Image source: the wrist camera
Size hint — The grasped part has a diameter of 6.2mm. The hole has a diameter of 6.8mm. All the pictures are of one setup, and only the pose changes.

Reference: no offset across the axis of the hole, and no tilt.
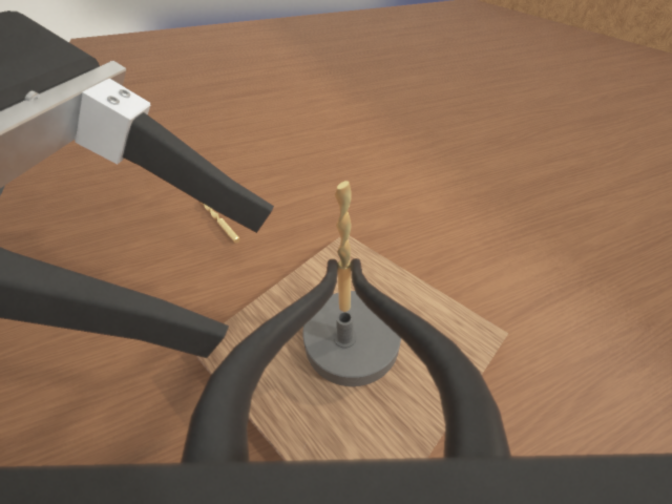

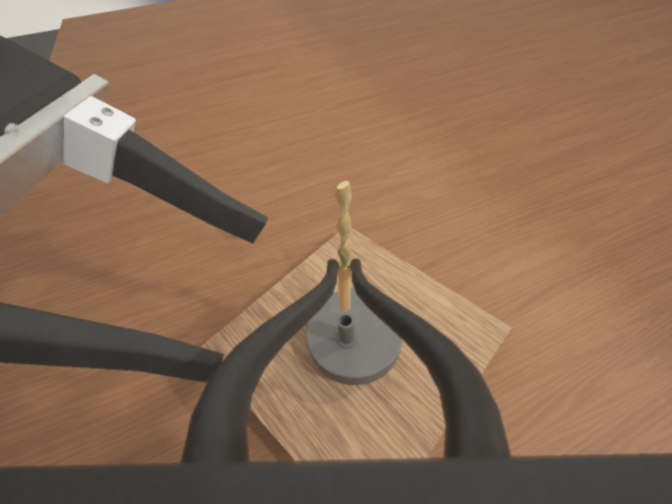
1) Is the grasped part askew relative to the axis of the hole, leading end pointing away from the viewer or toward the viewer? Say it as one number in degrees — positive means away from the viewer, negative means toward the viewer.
-4.5

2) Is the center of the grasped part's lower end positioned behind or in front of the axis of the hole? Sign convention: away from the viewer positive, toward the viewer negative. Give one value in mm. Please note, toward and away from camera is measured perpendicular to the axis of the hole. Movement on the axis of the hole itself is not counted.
1.4

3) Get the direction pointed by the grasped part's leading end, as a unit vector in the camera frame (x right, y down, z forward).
[0.00, 0.70, 0.72]
